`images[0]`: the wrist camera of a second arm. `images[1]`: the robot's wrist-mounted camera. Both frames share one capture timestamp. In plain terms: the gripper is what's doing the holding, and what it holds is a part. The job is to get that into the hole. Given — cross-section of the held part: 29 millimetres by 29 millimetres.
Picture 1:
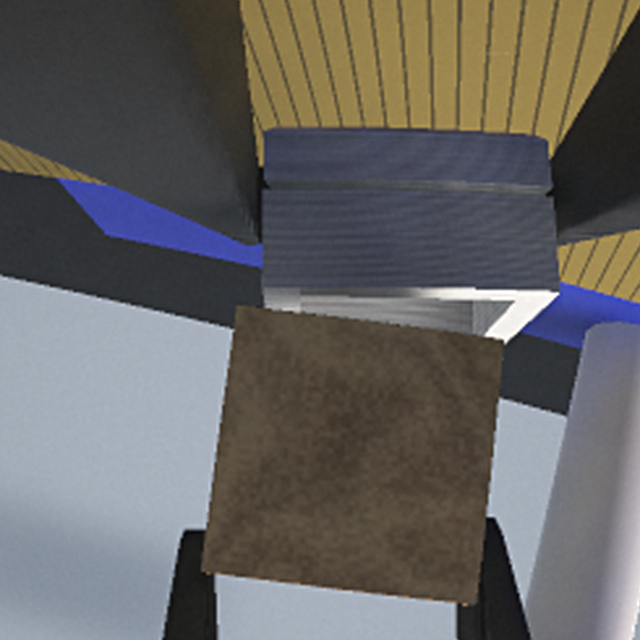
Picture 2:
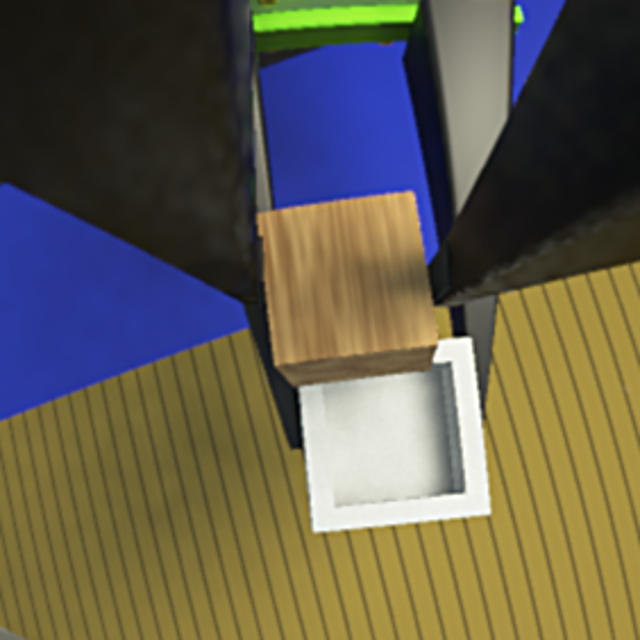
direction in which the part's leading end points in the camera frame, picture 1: [0.12, -0.99, 0.08]
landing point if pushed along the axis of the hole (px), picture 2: (350, 323)
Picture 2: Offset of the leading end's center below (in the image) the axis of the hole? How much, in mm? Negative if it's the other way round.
-25
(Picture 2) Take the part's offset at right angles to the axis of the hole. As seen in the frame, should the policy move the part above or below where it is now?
Below
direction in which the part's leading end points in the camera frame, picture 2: [0.16, 0.02, 0.99]
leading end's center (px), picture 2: (353, 313)
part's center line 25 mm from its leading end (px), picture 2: (346, 281)
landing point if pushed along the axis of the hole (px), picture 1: (362, 274)
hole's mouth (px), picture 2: (394, 432)
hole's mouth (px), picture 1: (397, 323)
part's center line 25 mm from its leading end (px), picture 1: (339, 551)
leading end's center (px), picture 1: (363, 350)
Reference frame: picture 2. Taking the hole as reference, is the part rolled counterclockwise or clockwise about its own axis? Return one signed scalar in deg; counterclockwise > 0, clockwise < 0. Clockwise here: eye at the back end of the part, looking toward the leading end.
+1
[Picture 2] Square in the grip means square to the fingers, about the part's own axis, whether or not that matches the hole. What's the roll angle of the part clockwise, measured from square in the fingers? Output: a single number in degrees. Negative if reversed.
-7
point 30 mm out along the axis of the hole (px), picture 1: (400, 516)
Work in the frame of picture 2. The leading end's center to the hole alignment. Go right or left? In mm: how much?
right, 10 mm
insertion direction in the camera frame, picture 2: [0.04, 0.02, 1.00]
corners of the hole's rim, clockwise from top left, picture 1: (299, 296), (516, 300), (474, 345), (300, 344)
